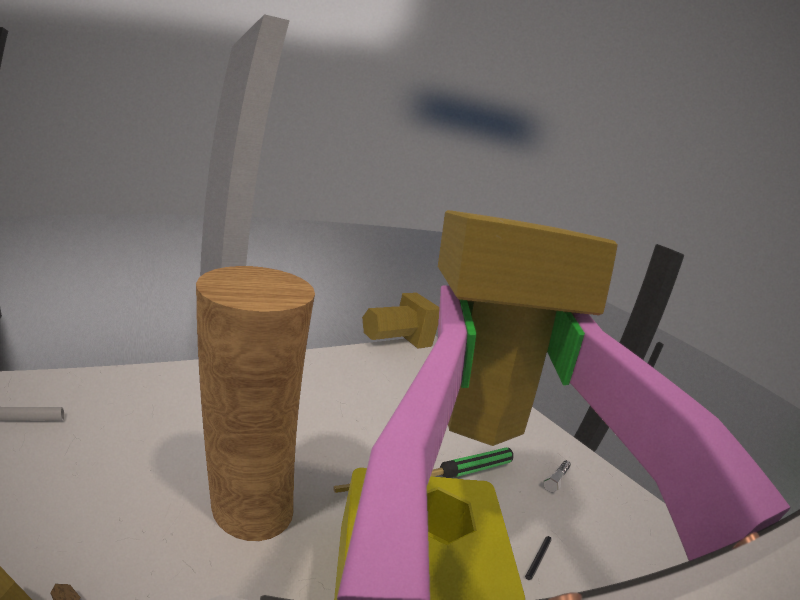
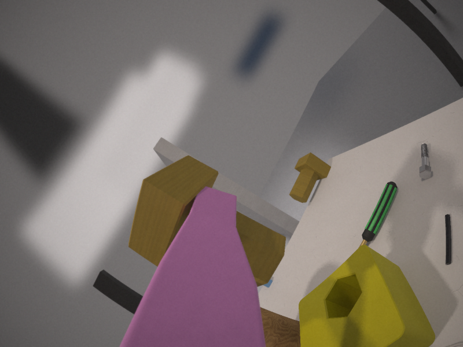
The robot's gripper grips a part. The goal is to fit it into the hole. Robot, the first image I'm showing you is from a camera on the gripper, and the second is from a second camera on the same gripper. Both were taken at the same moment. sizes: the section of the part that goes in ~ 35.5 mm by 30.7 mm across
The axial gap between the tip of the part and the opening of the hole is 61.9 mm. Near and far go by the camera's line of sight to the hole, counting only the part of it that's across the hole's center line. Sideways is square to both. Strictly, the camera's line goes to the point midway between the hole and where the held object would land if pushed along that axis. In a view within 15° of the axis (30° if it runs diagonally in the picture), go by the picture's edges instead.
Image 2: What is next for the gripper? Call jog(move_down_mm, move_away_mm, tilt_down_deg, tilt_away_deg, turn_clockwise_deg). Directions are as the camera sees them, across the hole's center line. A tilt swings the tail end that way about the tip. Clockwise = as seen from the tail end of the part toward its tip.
jog(0.0, -0.2, -1, -8, -2)
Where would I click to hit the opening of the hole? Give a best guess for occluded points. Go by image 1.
(442,514)
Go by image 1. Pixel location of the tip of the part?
(483,420)
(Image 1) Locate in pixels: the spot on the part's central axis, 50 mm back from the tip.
(509,303)
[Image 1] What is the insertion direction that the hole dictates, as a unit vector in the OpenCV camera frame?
[-0.21, 0.92, 0.34]
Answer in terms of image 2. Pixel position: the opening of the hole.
(341,296)
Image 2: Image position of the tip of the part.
(271,262)
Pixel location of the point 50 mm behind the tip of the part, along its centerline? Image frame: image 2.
(198,223)
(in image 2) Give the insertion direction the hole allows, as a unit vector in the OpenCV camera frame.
[0.85, 0.52, 0.03]
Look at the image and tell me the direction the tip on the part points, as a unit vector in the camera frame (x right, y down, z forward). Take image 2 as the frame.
[0.87, 0.48, -0.09]
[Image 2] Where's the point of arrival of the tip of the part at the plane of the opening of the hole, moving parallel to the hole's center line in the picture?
(341,296)
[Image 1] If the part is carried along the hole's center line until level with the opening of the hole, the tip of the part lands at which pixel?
(441,514)
